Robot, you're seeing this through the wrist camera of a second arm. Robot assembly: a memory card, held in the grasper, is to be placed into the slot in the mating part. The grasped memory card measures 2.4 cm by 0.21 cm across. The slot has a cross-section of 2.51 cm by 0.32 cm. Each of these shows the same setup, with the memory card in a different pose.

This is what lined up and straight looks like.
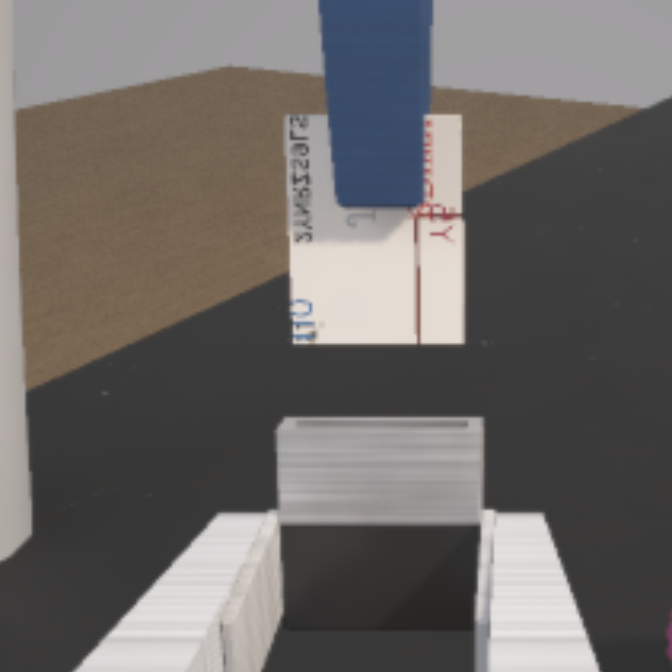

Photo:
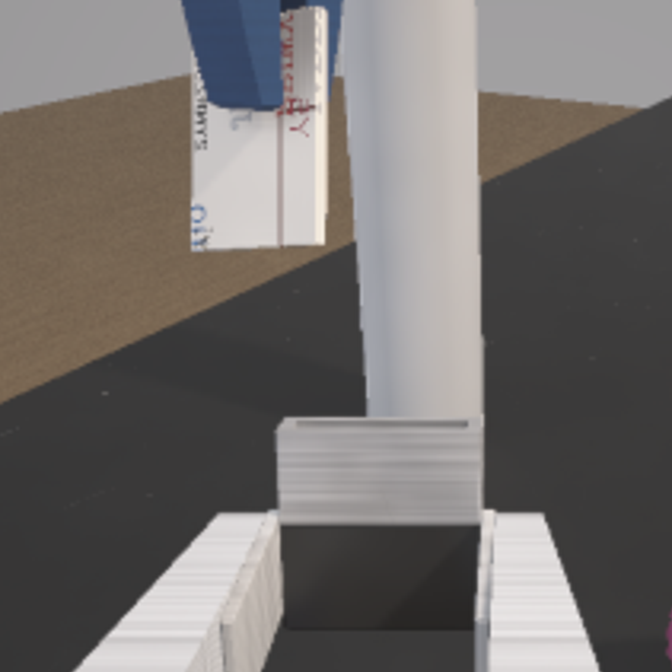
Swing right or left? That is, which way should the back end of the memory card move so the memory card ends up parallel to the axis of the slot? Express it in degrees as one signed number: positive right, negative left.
-2

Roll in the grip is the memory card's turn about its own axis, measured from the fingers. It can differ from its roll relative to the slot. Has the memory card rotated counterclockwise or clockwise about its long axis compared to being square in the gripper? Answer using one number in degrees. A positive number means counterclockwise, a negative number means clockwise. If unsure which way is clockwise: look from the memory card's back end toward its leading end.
7

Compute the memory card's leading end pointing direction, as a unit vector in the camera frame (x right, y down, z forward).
[0.00, 1.00, -0.02]

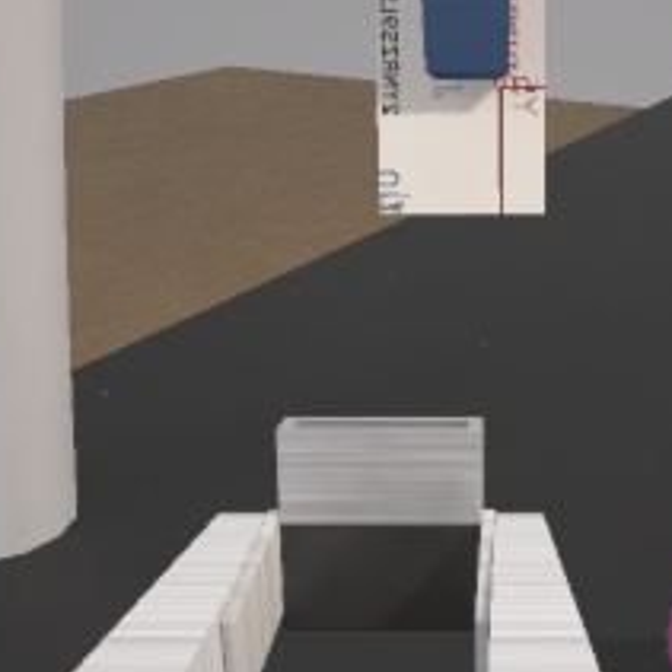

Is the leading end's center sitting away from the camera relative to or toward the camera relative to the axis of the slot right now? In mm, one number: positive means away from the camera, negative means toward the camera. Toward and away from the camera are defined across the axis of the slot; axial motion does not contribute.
7.3

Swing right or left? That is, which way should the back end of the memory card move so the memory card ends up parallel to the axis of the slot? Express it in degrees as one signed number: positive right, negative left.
0

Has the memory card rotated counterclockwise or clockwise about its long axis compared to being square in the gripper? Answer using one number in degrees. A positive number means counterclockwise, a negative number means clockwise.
0

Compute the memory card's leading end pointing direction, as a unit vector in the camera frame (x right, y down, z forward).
[0.00, 0.98, 0.18]

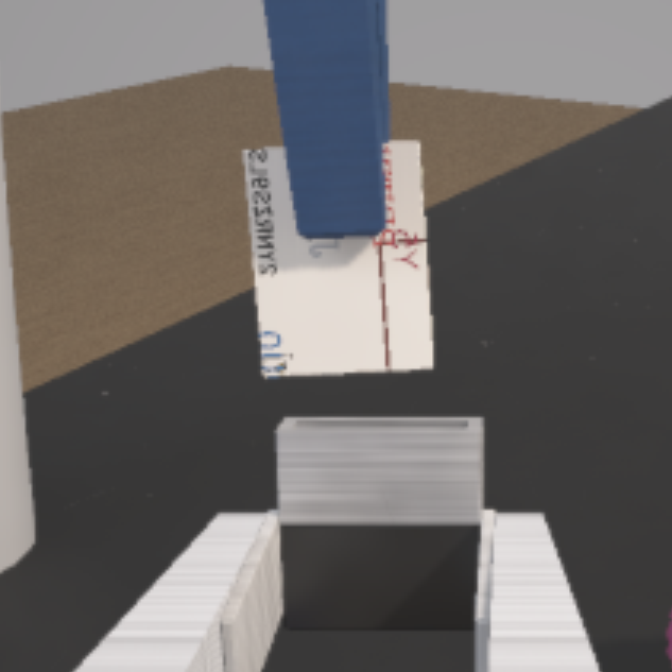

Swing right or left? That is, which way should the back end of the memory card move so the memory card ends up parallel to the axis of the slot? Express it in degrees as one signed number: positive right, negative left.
3

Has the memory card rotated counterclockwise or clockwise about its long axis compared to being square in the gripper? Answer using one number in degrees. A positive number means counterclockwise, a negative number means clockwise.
0

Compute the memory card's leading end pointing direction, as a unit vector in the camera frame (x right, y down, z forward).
[0.05, 0.99, 0.16]

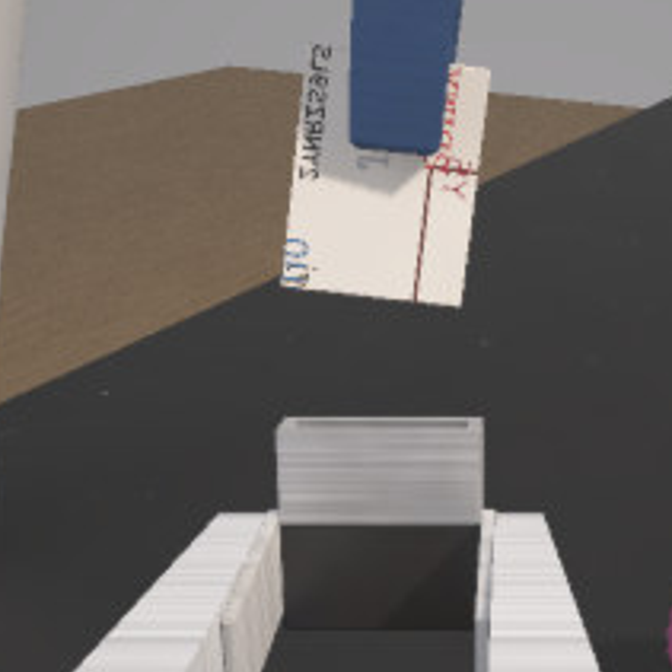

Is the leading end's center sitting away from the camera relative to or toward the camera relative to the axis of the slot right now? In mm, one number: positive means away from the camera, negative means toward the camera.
-5.8

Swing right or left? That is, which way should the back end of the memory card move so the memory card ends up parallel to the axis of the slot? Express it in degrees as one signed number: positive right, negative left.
-8

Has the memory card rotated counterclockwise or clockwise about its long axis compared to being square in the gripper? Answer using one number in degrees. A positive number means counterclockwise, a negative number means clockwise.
7

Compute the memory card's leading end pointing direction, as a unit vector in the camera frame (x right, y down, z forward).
[-0.13, 0.98, 0.12]

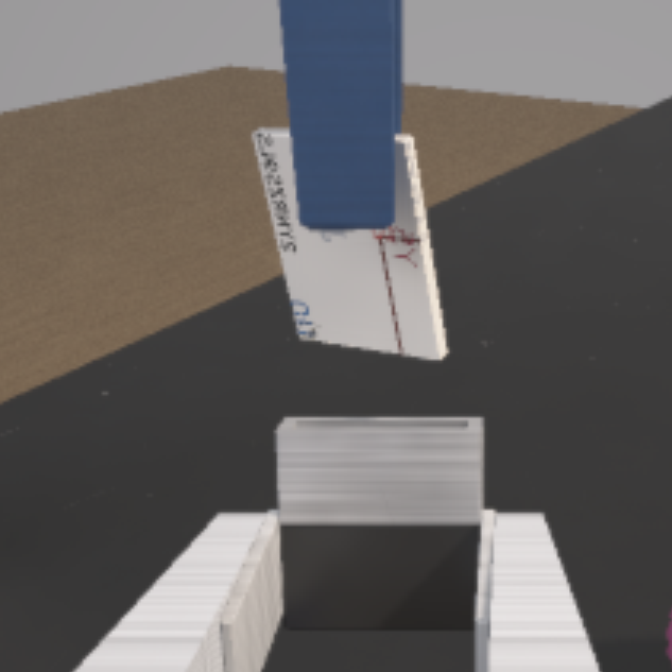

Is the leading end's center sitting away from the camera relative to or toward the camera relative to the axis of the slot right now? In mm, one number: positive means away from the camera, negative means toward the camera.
1.5

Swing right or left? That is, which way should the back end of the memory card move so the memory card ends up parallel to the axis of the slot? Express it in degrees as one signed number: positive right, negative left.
8

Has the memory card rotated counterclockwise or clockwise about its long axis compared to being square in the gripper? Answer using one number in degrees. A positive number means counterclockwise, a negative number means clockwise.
-31

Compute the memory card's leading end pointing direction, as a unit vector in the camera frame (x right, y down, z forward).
[0.11, 0.88, 0.45]

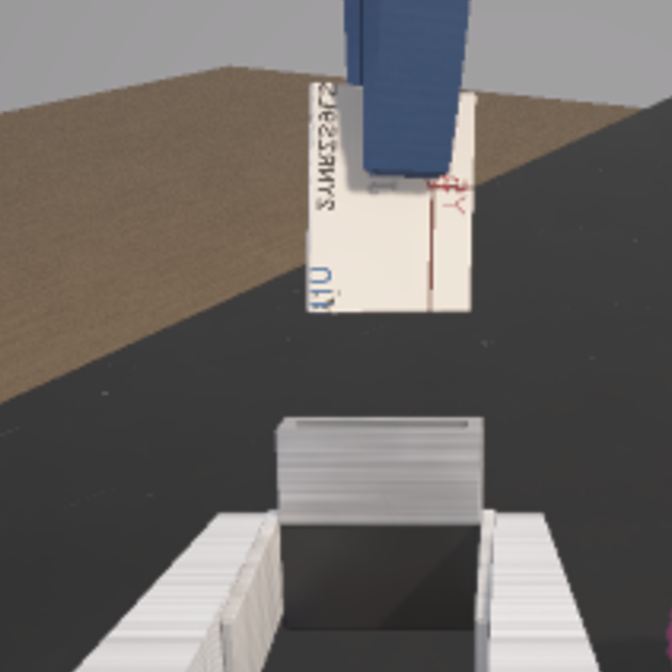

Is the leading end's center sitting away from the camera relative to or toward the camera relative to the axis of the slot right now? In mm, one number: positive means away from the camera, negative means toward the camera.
4.3

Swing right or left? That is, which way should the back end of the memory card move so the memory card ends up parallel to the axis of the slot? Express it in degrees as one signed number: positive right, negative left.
-3

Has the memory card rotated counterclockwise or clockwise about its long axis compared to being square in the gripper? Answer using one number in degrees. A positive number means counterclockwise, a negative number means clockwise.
0

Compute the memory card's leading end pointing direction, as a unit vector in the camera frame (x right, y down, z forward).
[-0.03, 1.00, 0.09]

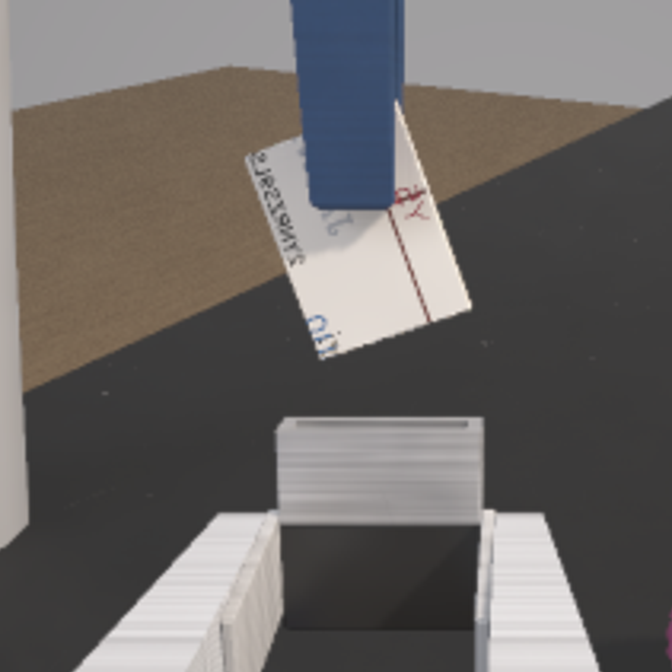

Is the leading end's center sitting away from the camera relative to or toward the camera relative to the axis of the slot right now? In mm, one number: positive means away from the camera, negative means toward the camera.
6.3

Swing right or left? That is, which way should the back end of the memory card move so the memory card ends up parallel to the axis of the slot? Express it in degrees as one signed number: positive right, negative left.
19

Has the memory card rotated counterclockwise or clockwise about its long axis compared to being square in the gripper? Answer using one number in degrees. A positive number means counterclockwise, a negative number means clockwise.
-7

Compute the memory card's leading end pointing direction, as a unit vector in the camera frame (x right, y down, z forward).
[0.34, 0.94, 0.10]
